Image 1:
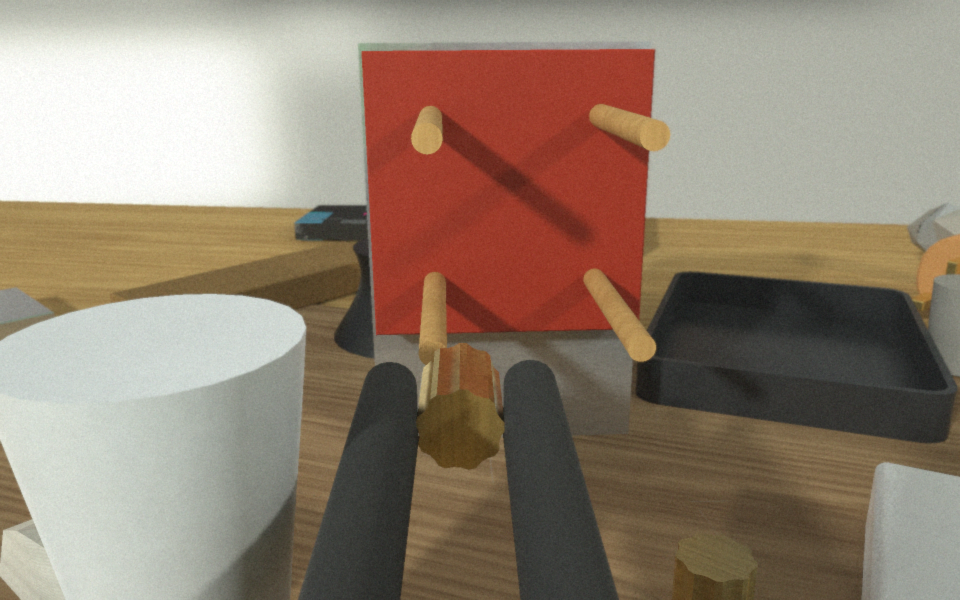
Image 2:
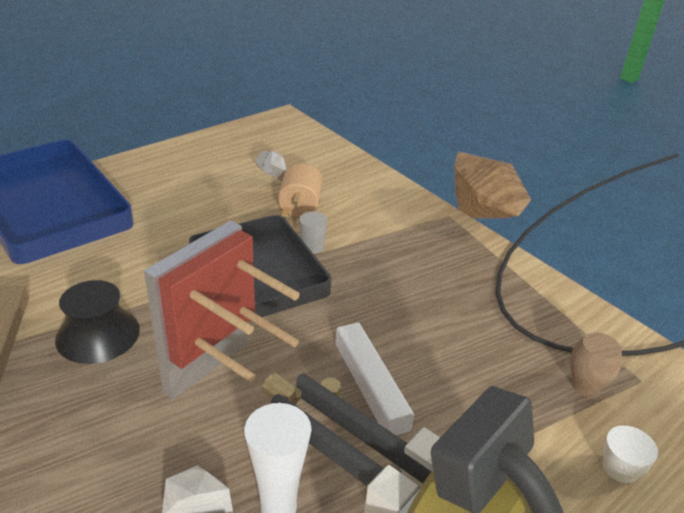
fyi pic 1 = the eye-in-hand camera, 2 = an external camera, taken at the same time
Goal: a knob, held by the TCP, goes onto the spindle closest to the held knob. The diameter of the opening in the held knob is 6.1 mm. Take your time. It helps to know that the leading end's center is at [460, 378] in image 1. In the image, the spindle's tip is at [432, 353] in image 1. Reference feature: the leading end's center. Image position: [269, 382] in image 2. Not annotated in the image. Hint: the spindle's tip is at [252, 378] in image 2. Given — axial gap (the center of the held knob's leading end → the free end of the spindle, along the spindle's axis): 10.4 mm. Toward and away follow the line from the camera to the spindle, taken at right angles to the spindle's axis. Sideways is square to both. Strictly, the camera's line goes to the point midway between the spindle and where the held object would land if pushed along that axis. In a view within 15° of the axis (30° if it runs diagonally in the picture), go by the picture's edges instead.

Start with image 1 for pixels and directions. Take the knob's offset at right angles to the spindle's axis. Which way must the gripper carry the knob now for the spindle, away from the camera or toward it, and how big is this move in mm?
Toward the camera, 1.1 mm.

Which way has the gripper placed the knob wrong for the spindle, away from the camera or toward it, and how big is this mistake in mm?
Away from the camera, 1.1 mm.

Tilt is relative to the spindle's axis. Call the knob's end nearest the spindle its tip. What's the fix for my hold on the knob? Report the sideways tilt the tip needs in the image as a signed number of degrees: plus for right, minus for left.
-2°

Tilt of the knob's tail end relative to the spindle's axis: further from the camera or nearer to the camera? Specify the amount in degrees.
0°
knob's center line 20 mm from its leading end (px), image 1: [460, 427]
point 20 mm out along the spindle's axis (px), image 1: [431, 395]
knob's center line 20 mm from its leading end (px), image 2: [292, 398]
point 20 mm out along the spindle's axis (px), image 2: [275, 393]
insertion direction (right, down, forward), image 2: [-0.78, -0.41, 0.47]
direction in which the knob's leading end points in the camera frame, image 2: [-0.77, -0.42, 0.49]
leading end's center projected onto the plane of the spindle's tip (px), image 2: [258, 374]
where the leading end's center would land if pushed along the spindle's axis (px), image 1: [459, 358]

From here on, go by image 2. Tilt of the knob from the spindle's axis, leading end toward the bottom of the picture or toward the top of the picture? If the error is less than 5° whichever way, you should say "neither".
neither
